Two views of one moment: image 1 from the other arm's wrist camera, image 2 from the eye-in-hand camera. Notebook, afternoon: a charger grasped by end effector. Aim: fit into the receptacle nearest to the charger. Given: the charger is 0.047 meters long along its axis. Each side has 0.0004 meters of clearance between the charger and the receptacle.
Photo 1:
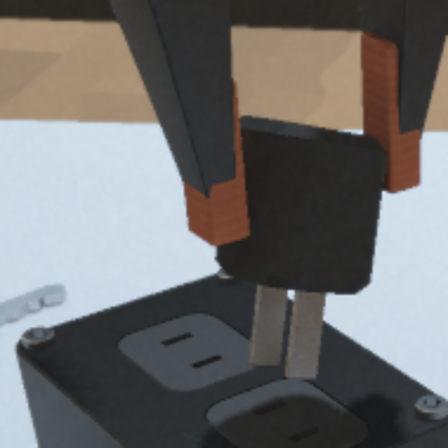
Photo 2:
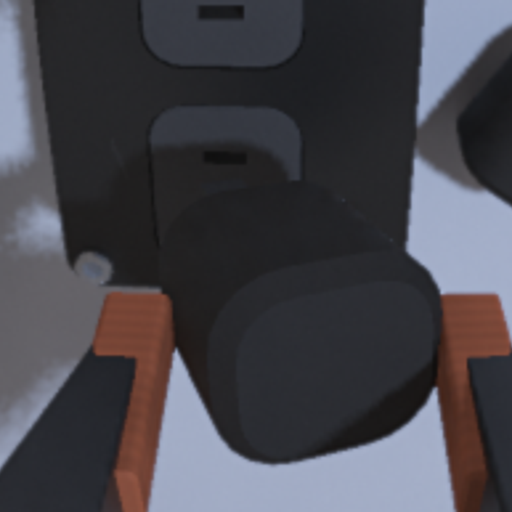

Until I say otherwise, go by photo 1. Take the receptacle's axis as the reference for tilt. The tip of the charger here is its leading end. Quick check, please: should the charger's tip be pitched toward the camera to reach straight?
No

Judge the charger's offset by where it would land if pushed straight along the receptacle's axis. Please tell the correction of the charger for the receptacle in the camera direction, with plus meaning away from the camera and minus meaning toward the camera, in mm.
-0.9 mm

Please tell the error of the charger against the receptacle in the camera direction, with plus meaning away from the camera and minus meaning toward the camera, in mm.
+0.9 mm

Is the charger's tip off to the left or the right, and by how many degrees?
The left, 12°

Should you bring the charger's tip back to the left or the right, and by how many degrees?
The right, 12°

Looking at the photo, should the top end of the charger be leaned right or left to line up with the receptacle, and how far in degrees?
Left, 12°
